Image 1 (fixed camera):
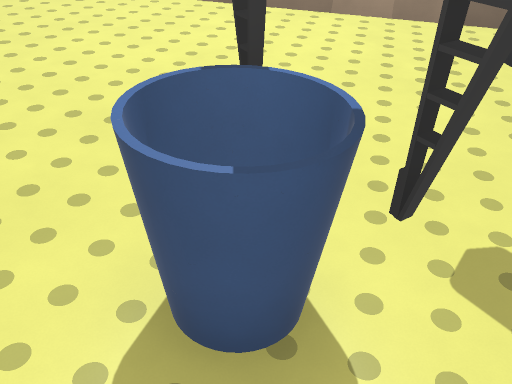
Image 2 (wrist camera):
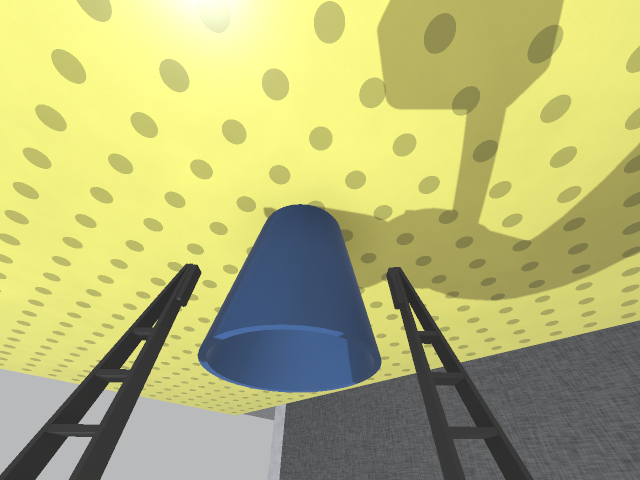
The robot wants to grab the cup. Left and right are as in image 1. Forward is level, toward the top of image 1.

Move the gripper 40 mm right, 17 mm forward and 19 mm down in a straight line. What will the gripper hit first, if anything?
Nothing
